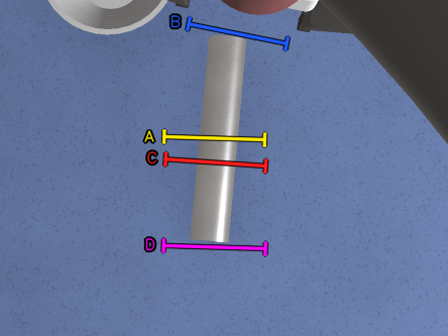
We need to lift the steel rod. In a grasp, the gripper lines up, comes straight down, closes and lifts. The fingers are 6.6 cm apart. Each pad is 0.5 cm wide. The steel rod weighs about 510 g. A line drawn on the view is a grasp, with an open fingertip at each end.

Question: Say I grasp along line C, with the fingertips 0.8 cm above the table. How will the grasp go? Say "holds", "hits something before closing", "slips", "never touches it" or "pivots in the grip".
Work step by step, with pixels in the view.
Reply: Open fingertips: (165, 159) and (265, 166)
Way in: clear.
The fingers overlap it by 1.7 cm from their tips.
Width at the pads: 2.4 cm
Once gripped, the pads press on it head-on.
Weight: about 510 g
Center of mass: (218, 139), 1.5 cm horizontally from the middle of where it's gripped
The pads can hold that.
Answer: holds
